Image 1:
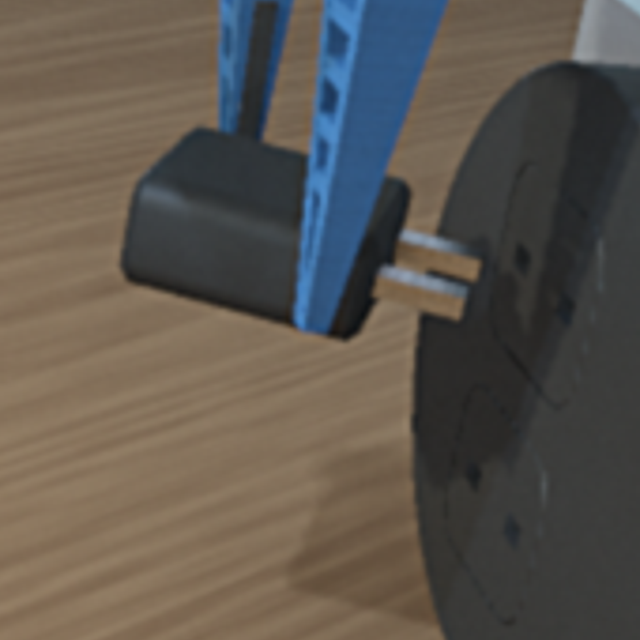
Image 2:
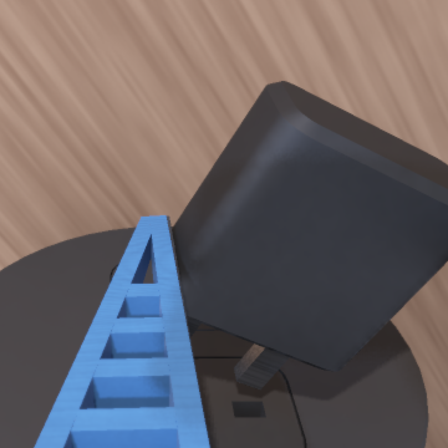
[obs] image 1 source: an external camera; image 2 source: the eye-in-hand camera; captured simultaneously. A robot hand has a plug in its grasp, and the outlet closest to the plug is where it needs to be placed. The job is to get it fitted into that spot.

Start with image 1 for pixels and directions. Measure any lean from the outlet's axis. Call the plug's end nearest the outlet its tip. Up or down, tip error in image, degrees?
Down 12°
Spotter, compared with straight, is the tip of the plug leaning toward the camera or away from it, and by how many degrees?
Toward the camera, 25°
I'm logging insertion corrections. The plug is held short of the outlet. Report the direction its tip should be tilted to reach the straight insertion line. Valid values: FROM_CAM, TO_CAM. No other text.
FROM_CAM
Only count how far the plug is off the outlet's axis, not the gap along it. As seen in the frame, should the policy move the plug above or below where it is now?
Above
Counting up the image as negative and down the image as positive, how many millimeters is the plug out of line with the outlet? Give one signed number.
+0.8 mm
